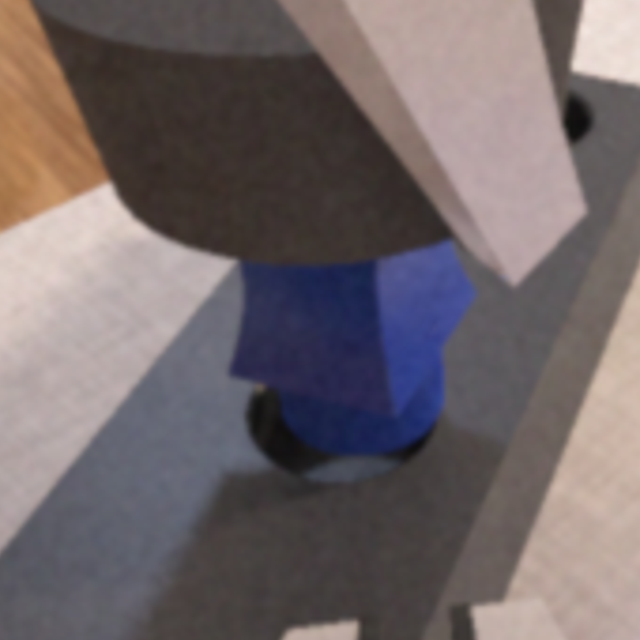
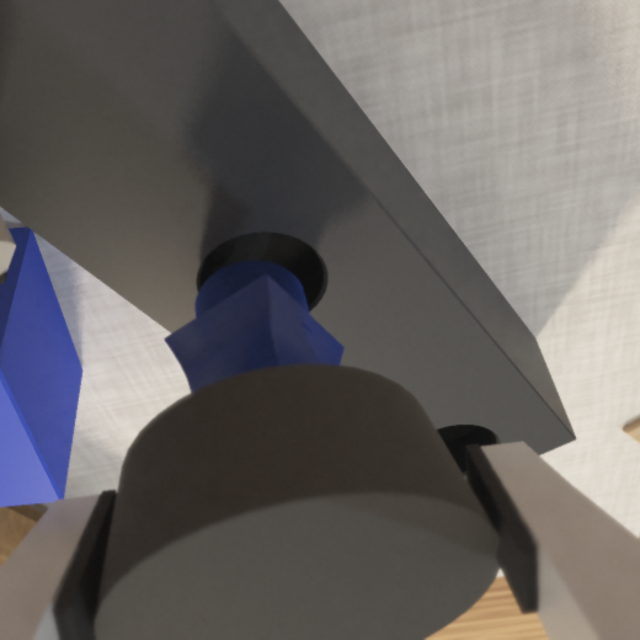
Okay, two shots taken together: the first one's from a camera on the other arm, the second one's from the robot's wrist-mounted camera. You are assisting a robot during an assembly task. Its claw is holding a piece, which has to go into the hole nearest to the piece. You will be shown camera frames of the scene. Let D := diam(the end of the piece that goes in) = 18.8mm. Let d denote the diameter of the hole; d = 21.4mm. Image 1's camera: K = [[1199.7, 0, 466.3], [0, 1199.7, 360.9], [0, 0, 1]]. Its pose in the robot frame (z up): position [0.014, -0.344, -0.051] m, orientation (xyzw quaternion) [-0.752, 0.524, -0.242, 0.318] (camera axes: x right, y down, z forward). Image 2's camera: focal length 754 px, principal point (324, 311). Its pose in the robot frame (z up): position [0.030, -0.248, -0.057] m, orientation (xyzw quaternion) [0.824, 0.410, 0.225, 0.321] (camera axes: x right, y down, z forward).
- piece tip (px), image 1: (364, 403)
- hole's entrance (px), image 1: (342, 410)
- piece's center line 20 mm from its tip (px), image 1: (348, 260)
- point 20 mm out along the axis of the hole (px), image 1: (334, 277)
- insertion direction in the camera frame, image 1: [-0.03, 0.73, 0.68]
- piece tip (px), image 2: (249, 300)
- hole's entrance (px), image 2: (262, 283)
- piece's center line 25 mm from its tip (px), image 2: (271, 415)
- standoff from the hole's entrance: 2 mm
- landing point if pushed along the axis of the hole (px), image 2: (249, 290)
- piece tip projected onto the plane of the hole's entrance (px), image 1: (365, 417)

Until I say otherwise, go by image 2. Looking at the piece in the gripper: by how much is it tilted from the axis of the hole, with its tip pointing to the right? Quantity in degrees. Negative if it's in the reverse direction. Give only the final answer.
-5

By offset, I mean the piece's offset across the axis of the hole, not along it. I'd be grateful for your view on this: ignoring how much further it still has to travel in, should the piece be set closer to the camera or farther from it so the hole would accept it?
closer

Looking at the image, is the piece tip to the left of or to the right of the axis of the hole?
left

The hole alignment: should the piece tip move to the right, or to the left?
right

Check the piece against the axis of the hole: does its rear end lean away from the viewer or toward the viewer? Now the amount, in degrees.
1° toward

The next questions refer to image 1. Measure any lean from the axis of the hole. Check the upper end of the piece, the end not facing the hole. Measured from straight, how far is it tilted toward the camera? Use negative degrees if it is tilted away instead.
-4°

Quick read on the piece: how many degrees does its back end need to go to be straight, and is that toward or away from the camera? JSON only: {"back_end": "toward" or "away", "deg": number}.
{"back_end": "toward", "deg": 4}

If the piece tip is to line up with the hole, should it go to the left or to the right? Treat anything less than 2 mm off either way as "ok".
left
